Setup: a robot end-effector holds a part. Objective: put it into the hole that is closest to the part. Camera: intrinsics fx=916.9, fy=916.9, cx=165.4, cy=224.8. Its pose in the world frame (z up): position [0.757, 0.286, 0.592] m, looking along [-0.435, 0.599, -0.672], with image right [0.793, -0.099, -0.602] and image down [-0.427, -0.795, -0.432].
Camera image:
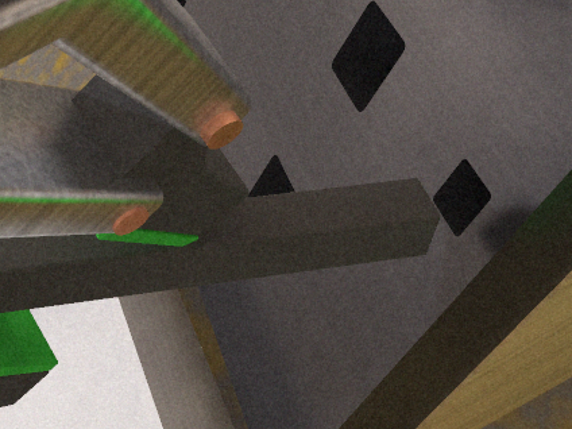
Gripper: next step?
Tilt the part's back end 15.9° up in the image and 14.1° toward the camera, pivoting on its tip. Shift the part 4 mm up in the image and 2 mm away from the camera. Then guide it straight in.

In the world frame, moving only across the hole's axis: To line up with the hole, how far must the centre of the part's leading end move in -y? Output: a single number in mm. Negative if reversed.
-4

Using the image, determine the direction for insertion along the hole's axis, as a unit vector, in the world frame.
[0.45, 0.08, -0.89]
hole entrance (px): (461, 197)
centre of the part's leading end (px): (421, 216)
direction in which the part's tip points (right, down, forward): [0.97, -0.12, 0.19]

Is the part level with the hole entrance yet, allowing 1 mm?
no
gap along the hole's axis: 9 mm
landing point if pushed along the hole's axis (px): (466, 223)
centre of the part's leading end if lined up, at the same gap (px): (417, 189)
